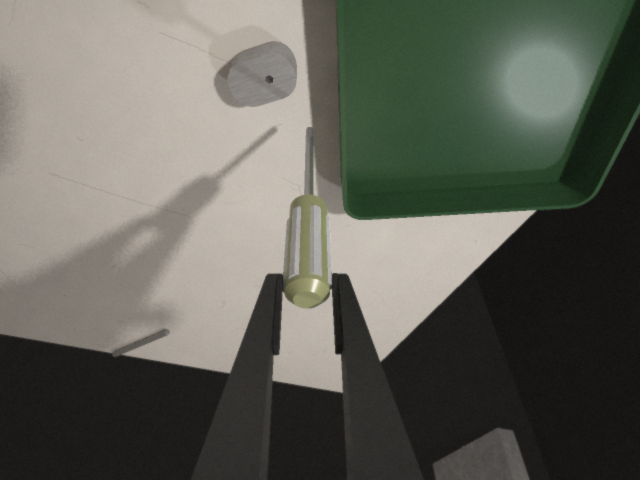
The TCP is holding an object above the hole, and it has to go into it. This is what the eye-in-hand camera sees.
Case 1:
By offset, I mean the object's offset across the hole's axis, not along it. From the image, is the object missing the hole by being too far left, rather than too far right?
No
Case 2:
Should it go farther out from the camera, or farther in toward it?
Farther in toward the camera, 16.2 mm.
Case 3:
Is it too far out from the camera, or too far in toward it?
Too far out from the camera, 16.2 mm.
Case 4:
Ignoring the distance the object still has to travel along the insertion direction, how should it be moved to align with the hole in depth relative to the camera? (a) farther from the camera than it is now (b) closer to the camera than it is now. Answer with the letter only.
b
